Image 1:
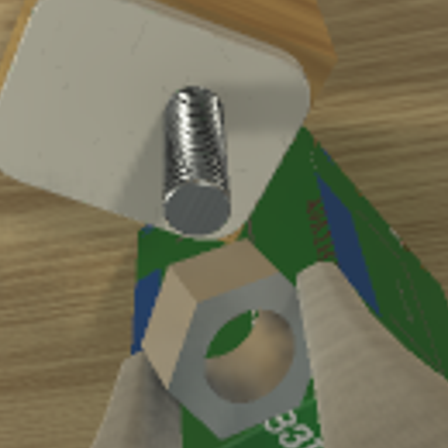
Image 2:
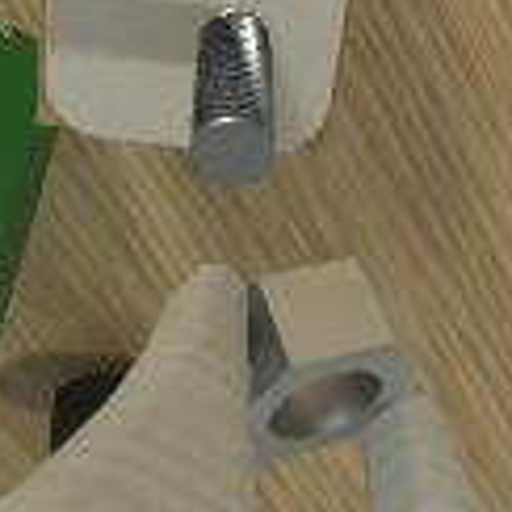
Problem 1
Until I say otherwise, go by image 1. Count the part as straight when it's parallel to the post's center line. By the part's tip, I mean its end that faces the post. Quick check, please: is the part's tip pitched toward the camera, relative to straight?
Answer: No
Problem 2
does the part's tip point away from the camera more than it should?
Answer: yes
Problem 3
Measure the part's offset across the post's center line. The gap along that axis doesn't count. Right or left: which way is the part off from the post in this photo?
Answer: It's off to the right.
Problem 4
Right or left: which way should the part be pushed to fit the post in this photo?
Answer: It should be pushed to the left.
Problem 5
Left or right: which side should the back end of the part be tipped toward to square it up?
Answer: Left
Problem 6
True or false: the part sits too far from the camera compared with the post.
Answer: False
